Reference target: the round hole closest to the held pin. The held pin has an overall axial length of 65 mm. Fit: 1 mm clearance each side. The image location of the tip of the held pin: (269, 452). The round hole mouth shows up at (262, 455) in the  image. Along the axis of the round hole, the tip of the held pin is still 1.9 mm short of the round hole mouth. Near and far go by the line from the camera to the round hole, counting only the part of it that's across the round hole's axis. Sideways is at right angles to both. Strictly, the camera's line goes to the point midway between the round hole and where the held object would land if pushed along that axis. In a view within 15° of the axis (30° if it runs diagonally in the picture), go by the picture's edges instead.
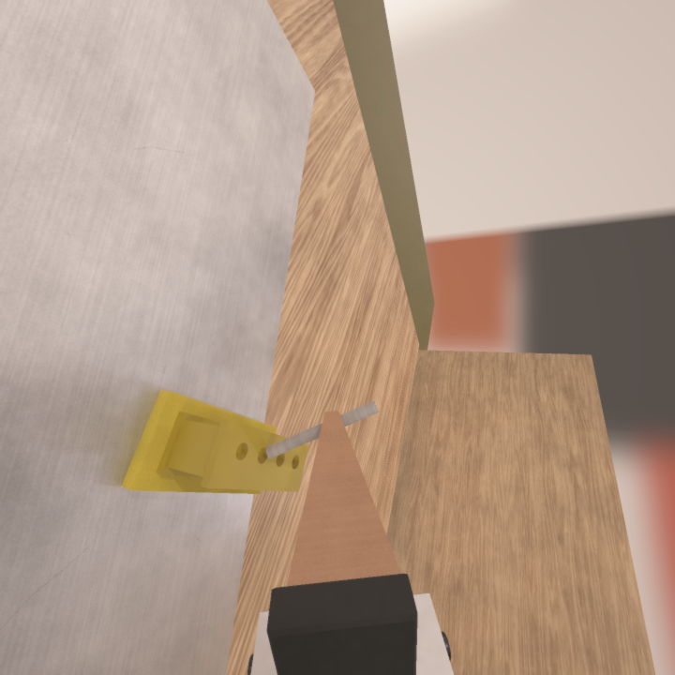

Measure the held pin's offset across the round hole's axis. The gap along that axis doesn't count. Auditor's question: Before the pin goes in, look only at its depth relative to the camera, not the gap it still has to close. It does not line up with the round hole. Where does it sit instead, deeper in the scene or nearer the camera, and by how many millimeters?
Deeper in the scene, 2.1 mm
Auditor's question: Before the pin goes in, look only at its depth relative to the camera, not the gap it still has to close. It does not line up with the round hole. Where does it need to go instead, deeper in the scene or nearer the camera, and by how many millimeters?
Nearer the camera, 2.1 mm
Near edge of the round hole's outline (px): (258, 454)
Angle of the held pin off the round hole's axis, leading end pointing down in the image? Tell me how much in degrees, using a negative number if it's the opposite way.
31
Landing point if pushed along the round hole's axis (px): (266, 452)
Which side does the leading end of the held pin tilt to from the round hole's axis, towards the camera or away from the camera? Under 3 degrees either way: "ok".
Towards
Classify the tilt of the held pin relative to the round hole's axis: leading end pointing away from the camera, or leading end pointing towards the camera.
Towards
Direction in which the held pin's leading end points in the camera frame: [-0.91, 0.41, 0.06]
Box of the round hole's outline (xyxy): [257, 447, 267, 463]
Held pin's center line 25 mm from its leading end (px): (309, 435)
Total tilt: 33 degrees
